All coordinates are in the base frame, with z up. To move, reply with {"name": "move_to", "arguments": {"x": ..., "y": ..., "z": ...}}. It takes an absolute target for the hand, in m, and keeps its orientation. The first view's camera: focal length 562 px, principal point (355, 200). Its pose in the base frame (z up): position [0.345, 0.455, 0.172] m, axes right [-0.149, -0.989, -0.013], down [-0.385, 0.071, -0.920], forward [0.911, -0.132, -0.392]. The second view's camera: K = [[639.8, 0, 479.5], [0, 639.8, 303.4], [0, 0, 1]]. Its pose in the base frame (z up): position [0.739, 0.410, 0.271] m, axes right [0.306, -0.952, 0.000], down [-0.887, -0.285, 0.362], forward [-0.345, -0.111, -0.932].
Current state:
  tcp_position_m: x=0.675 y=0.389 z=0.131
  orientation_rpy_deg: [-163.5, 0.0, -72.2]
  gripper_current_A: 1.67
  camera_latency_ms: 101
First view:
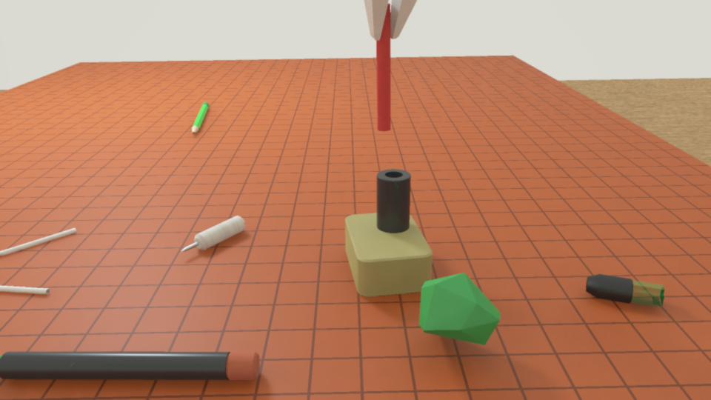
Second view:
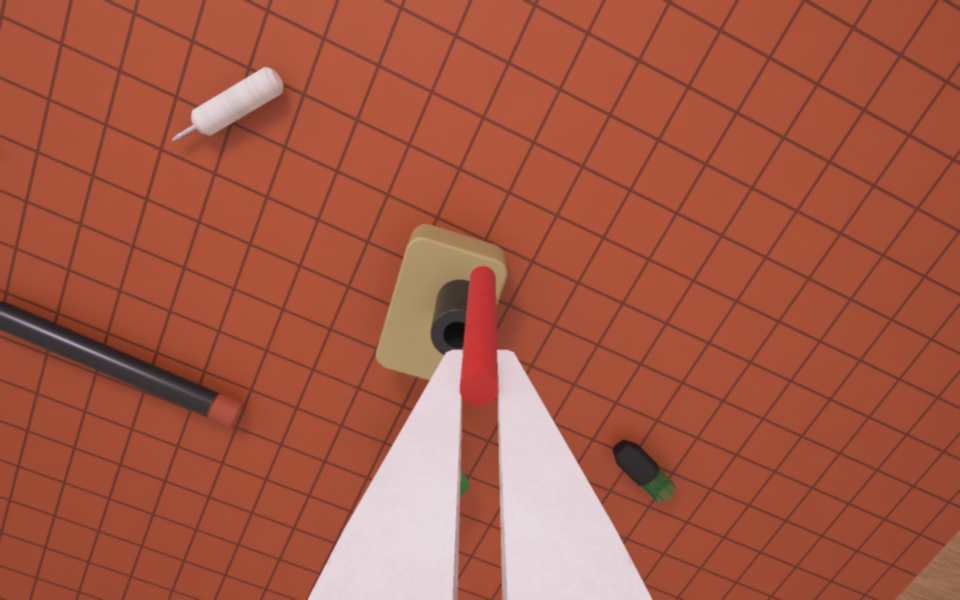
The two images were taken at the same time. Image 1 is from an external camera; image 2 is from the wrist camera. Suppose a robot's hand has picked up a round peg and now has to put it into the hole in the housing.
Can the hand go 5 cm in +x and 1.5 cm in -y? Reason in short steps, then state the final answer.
Now at x=0.675 y=0.389 z=0.131
Move by x=0.050 y=-0.015 z=0.000
x: 0.675 + 0.050 = 0.725
y: 0.389 - 0.015 = 0.374
z: 0.131 + 0.000 = 0.131
So: {"name": "move_to", "arguments": {"x": 0.725, "y": 0.374, "z": 0.131}}

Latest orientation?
[-163.5, 0.0, -72.2]

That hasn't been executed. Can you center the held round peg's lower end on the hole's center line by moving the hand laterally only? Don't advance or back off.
{"name": "move_to", "arguments": {"x": 0.645, "y": 0.389, "z": 0.131}}
